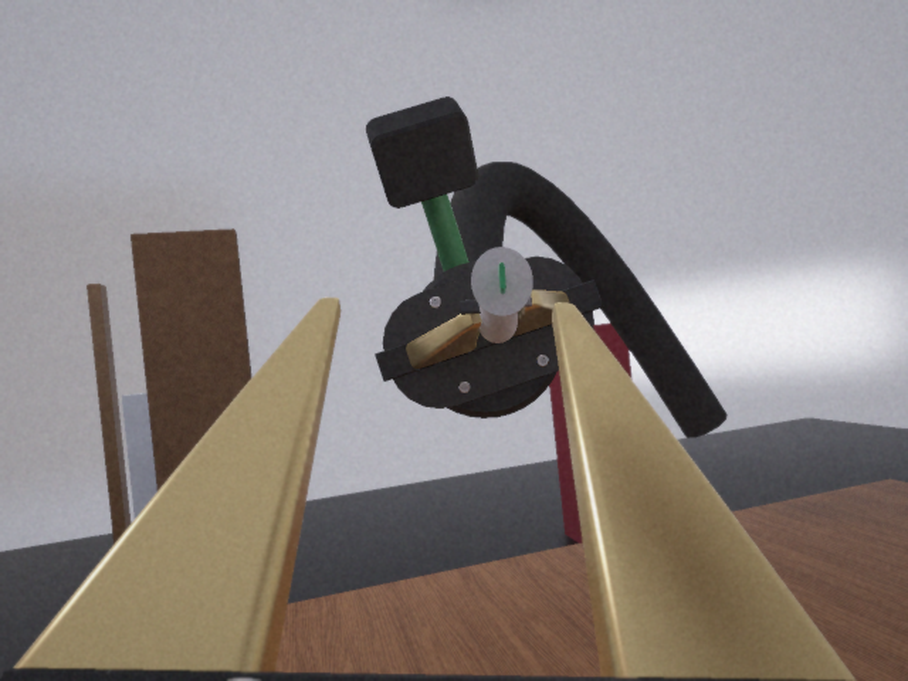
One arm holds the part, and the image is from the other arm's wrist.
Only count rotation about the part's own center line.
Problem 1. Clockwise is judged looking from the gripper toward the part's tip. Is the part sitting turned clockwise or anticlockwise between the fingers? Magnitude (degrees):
anticlockwise, 15 deg
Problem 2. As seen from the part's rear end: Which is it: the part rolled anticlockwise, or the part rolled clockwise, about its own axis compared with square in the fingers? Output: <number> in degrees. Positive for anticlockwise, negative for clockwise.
15
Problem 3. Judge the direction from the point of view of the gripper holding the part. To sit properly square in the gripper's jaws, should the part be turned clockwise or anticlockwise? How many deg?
clockwise, 15 deg
